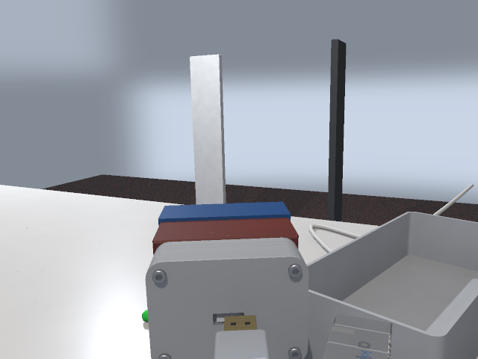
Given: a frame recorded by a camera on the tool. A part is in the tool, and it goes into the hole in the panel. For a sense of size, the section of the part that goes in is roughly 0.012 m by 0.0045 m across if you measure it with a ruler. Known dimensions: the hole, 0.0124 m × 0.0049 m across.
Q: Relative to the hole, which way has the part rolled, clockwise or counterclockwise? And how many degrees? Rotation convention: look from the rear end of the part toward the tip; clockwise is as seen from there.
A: counterclockwise, 1°
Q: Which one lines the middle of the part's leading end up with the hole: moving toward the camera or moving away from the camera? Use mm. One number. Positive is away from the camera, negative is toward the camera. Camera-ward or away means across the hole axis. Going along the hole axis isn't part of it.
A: 1.8
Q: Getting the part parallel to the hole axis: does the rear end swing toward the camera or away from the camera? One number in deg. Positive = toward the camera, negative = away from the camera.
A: 1
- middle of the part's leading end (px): (240, 320)
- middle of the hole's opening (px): (228, 318)
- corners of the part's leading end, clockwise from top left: (224, 316), (255, 314), (255, 325), (224, 326)
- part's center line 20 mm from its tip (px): (241, 353)
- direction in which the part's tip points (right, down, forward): [-0.02, -0.21, 0.98]
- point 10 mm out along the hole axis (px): (229, 332)
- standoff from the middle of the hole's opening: 5.1 mm
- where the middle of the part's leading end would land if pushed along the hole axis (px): (239, 313)
